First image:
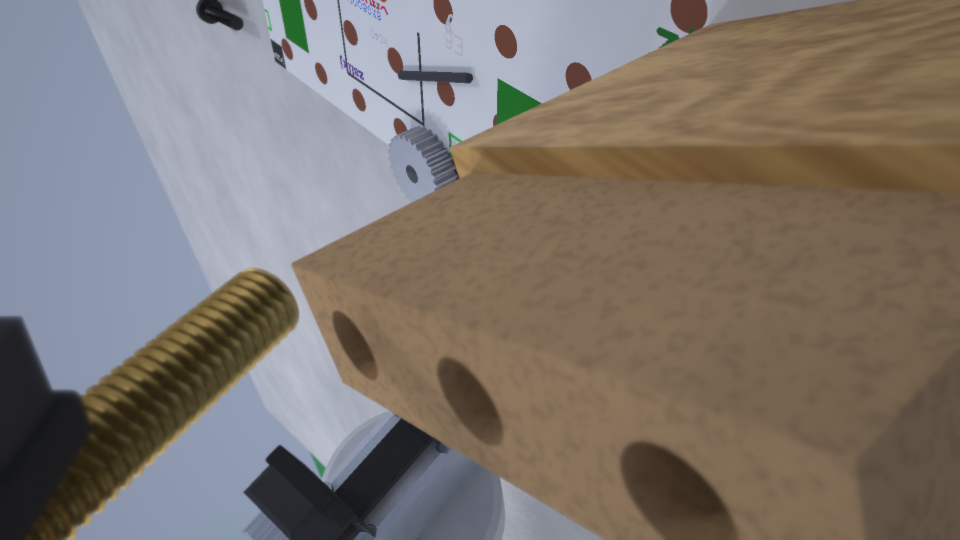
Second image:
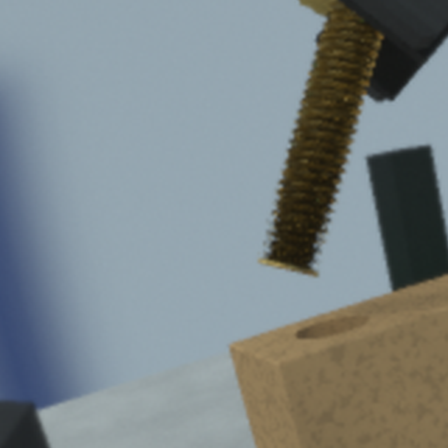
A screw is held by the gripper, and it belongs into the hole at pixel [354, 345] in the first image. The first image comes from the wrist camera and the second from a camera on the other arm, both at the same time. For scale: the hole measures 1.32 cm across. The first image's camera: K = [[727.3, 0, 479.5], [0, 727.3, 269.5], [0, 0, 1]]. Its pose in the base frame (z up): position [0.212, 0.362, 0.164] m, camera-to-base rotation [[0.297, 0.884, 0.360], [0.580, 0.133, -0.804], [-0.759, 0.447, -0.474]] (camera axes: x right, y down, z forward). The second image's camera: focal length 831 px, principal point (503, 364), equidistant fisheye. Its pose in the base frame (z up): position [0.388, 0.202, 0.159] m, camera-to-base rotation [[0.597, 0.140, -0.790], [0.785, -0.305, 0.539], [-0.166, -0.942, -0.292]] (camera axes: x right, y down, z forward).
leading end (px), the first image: (268, 299)
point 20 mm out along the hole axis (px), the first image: (243, 411)
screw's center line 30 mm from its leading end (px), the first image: (113, 432)
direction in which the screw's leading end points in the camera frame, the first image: [0.39, -0.50, 0.78]
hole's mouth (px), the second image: (332, 326)
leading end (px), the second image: (287, 270)
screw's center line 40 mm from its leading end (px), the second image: (344, 62)
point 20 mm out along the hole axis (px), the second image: (307, 211)
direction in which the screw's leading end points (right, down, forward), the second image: [-0.24, 0.97, 0.04]
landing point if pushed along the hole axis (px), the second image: (299, 320)
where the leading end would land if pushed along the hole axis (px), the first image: (322, 271)
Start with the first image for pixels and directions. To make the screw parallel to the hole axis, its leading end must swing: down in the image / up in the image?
down
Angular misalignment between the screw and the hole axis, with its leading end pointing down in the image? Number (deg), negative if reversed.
-11.9
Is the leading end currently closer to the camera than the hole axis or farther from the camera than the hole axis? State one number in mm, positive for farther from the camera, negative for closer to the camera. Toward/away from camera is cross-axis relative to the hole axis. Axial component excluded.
-4.6
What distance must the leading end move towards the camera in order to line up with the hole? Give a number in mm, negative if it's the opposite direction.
-4.6
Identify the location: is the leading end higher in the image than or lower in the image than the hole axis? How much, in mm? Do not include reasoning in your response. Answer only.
higher, 12.9 mm
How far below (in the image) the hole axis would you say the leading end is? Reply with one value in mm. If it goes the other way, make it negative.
-12.9
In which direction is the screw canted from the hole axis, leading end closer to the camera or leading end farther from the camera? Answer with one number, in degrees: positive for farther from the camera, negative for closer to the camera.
25.2
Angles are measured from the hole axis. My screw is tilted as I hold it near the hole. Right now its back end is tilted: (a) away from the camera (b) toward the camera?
b
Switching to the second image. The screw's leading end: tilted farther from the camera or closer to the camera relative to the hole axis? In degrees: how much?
closer, 8.5°
